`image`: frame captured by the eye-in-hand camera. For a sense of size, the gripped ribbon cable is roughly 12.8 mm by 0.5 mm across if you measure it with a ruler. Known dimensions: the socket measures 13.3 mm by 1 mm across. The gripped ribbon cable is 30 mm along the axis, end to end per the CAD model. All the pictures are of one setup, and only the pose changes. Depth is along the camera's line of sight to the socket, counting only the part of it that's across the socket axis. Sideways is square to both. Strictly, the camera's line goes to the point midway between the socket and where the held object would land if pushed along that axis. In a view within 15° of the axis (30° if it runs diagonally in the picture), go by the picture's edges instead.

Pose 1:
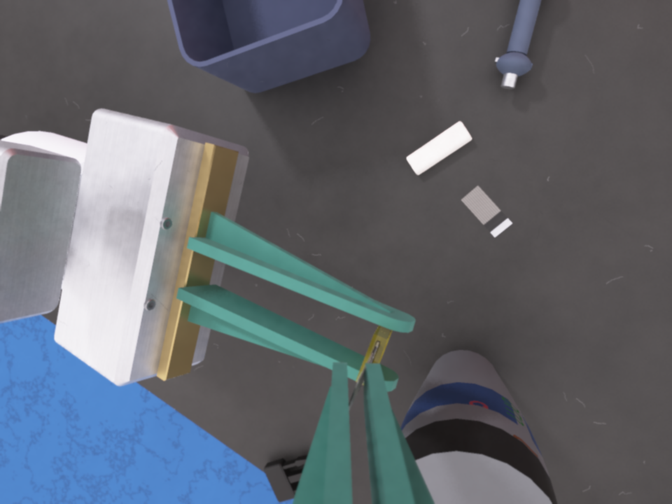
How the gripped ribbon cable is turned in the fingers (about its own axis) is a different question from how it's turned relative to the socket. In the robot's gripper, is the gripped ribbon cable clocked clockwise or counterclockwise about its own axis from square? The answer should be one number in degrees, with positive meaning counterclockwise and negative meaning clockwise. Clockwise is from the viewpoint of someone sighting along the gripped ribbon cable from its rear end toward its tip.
-18

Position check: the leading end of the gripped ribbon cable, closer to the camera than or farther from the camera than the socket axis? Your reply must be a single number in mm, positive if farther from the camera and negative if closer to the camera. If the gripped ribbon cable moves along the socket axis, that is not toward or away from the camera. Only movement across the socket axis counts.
0

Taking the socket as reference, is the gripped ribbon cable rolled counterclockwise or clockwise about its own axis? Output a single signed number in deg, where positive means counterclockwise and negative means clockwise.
0

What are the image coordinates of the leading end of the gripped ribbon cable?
(371, 360)

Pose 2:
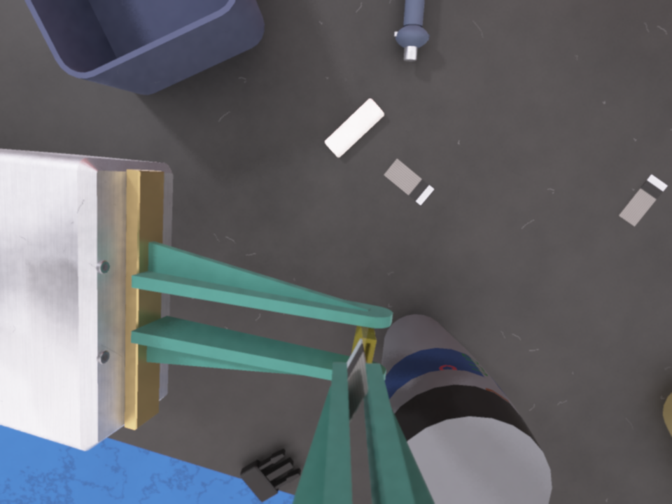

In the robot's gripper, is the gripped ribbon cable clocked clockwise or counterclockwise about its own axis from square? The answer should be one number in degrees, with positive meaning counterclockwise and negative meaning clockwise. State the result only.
-26

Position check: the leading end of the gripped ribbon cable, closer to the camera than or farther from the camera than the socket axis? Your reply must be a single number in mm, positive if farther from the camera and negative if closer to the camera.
-4

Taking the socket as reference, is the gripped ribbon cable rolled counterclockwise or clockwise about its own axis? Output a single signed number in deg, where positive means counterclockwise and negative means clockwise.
-17

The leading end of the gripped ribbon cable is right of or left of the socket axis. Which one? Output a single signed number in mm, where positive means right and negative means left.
-4

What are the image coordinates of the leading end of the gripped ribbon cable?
(351, 356)

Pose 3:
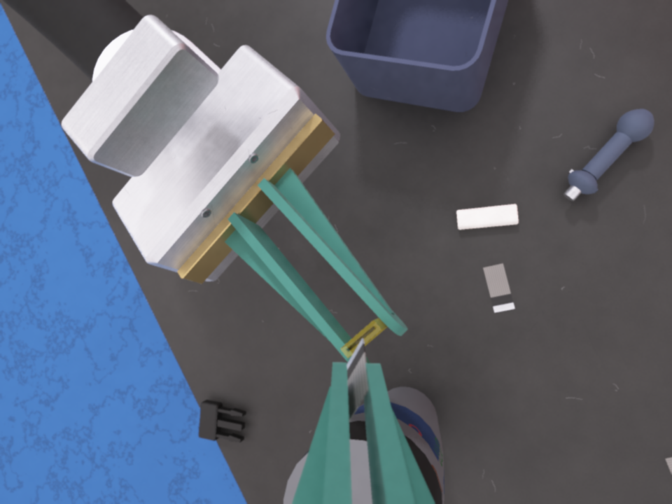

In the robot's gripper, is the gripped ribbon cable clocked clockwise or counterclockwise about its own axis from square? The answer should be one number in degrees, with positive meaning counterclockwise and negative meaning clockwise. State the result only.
-27

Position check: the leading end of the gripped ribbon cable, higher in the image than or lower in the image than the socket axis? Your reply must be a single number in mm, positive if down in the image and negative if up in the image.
+2

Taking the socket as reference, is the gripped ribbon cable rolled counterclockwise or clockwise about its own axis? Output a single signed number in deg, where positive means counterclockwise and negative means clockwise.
+19

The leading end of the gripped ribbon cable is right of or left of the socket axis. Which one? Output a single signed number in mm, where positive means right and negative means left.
+4

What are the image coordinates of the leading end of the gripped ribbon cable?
(353, 355)

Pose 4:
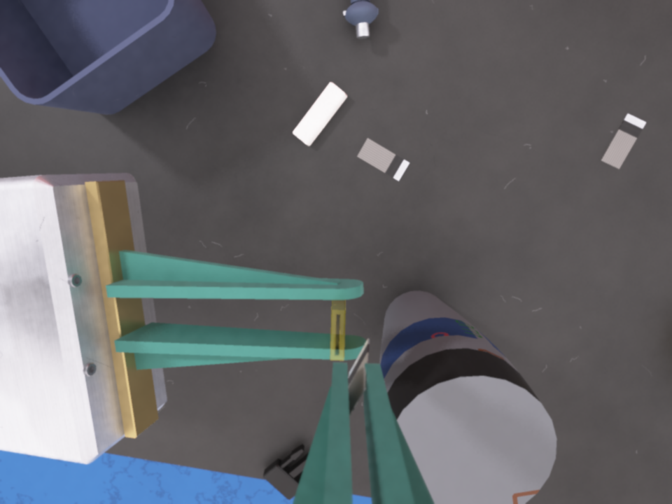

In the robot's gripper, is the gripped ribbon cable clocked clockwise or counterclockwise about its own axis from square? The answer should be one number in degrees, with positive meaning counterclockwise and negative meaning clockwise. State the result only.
-25

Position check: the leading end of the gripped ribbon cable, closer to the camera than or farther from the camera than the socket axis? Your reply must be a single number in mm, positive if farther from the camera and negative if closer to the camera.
+6

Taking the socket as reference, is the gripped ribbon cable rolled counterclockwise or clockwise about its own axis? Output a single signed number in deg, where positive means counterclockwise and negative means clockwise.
-25

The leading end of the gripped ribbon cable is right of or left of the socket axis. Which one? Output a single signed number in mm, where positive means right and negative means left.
+6

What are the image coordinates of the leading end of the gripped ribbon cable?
(359, 355)

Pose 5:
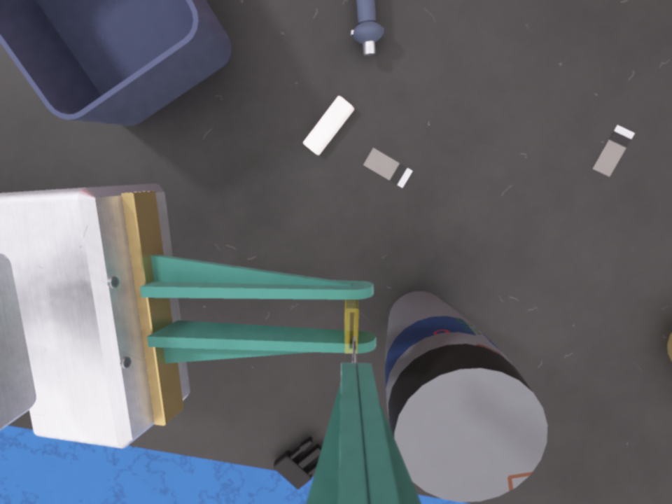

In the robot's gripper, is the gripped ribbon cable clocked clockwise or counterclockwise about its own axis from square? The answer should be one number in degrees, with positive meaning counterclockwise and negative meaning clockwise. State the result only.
0

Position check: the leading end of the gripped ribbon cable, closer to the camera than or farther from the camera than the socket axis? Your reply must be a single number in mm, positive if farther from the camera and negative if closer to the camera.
0

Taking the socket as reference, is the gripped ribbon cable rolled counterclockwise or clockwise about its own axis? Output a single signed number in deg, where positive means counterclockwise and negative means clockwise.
0

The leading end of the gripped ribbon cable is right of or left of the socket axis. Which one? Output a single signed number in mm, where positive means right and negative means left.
0

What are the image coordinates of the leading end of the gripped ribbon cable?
(353, 355)

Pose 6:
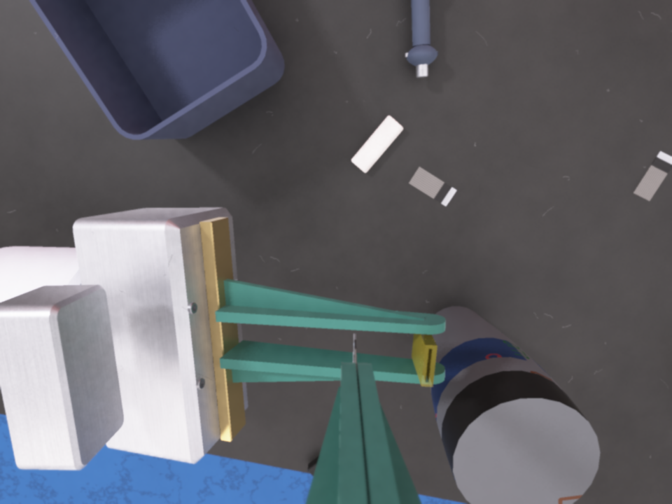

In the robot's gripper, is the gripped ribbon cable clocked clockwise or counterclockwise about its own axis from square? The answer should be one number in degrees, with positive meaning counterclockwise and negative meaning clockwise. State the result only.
0

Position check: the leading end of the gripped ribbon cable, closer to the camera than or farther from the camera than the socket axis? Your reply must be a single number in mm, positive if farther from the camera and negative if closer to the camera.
-24

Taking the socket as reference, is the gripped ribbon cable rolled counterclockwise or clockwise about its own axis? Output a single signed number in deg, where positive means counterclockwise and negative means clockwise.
+1

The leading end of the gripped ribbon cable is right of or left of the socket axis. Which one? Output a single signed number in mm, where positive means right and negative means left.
-23

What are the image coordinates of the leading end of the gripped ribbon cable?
(354, 352)

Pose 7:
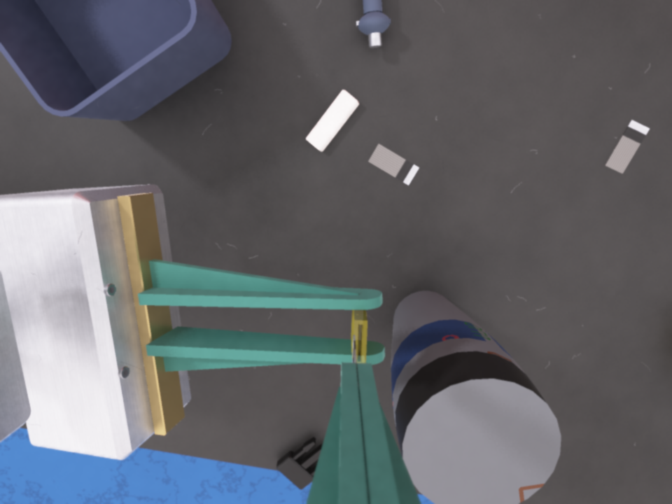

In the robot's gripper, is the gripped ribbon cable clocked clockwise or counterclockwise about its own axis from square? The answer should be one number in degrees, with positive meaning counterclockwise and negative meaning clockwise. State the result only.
0

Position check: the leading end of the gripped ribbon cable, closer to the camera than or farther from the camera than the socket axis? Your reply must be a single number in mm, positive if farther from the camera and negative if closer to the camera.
-2

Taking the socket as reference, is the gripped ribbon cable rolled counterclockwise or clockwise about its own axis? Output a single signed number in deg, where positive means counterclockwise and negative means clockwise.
0

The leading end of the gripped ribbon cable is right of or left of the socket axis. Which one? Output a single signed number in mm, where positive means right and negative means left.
-2

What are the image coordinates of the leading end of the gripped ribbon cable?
(353, 354)

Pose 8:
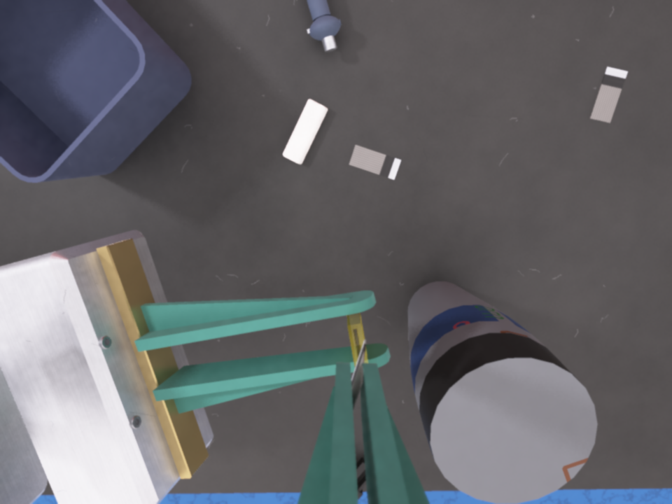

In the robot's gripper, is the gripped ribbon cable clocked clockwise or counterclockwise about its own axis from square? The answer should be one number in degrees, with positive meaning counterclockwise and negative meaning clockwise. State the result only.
-15

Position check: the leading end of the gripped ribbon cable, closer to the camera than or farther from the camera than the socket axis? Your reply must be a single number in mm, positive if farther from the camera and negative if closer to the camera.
0

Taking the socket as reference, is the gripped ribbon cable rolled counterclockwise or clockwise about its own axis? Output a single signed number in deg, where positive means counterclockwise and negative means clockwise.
-27

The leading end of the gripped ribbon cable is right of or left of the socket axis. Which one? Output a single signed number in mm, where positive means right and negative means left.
0

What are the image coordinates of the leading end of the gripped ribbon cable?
(359, 358)
